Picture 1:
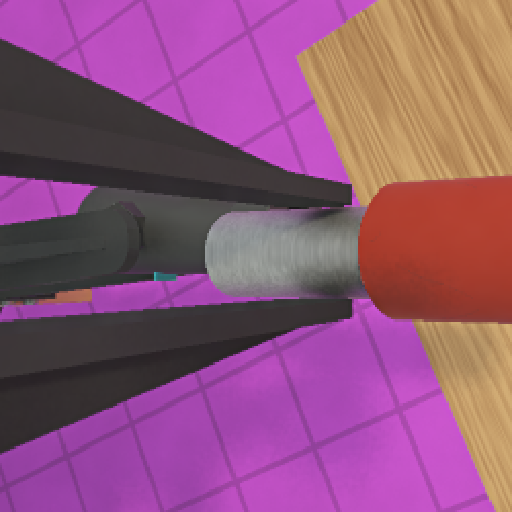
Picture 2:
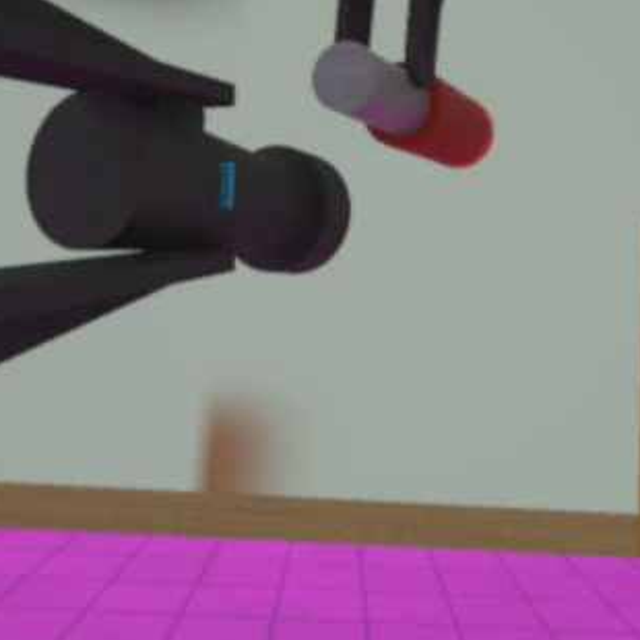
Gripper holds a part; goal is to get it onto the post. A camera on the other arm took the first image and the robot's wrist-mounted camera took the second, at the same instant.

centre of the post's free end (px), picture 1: (238, 254)
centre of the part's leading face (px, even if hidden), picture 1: (296, 241)
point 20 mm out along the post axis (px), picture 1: (164, 255)
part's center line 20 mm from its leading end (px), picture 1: (229, 236)
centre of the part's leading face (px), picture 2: (298, 213)
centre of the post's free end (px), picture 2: (344, 76)
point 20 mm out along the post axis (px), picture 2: (303, 56)
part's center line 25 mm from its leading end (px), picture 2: (225, 198)
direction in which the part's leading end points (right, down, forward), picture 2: [0.42, 0.10, 0.90]
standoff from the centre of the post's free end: 13.3 mm
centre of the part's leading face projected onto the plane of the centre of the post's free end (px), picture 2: (325, 216)
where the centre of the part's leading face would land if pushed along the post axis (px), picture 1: (342, 239)
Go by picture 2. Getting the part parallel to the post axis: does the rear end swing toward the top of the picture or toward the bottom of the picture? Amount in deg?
3° down
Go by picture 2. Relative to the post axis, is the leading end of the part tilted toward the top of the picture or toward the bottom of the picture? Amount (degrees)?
3° down
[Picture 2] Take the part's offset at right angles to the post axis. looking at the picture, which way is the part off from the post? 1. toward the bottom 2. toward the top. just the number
1
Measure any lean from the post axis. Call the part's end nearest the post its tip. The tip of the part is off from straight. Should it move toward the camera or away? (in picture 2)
away
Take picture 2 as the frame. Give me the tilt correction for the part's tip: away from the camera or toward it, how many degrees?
Away from the camera, 5°
